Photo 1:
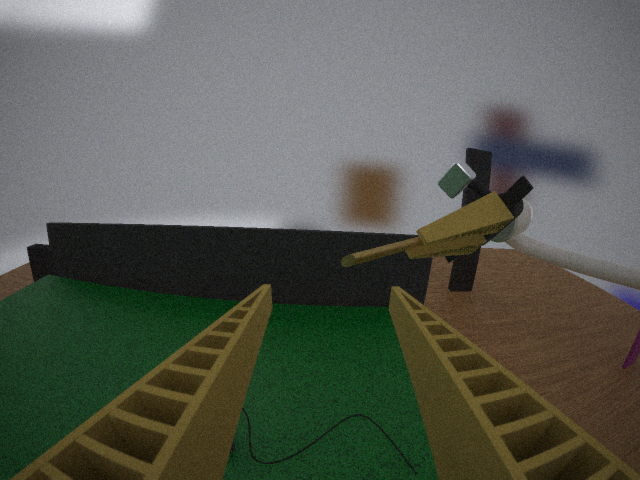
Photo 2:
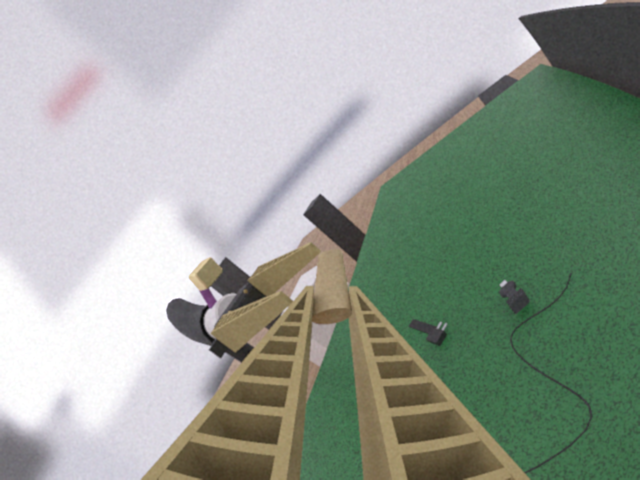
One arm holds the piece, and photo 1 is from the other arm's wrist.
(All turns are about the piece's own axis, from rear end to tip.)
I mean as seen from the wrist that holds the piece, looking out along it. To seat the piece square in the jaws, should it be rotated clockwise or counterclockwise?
Clockwise
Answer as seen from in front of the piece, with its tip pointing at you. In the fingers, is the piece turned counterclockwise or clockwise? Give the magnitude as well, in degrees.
15° clockwise
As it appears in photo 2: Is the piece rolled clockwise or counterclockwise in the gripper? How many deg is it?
15° counterclockwise
